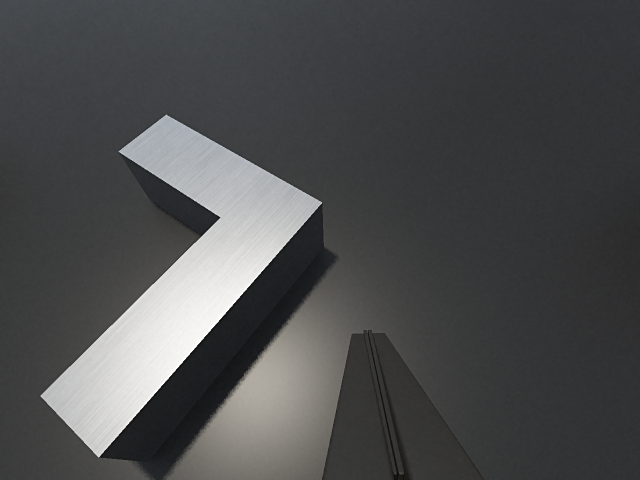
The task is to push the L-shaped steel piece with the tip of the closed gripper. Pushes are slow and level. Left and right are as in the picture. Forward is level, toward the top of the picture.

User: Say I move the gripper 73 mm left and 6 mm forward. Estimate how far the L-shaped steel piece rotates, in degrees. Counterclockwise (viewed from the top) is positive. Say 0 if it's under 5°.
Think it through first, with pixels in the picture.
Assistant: The push goes from [367, 358] to [93, 338].
In the picture, it goes mostly left.
The center of mass is at [208, 257]. Projected to the push's height, it's at [201, 245].
The push's line passes below the center of mass.
Pushing left, below the center of mass, turns it clockwise.
Answer: -32
